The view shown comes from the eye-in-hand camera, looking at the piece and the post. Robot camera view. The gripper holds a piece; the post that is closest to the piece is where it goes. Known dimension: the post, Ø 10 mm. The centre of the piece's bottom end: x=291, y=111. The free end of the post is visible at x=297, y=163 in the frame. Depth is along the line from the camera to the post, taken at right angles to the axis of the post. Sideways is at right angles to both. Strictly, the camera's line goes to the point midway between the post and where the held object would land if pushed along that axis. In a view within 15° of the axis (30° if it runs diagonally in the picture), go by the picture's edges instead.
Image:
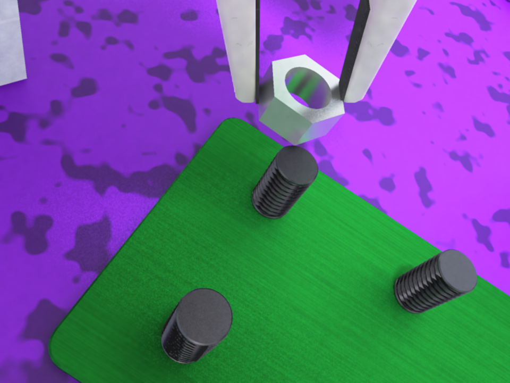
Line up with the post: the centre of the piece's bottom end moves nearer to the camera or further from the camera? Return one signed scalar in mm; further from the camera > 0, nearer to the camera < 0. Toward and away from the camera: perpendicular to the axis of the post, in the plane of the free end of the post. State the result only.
-10.7
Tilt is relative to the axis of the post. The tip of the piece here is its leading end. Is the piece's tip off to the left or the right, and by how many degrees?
The left, 3.0°
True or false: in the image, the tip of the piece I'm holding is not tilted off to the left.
False
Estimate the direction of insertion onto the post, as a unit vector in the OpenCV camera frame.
[-0.31, 0.47, 0.83]
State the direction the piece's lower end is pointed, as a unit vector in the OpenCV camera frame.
[-0.37, 0.46, 0.81]
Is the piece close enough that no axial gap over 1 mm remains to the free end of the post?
yes
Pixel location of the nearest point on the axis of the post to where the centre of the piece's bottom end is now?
x=299, y=162
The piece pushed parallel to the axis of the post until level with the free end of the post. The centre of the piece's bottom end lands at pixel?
x=289, y=113
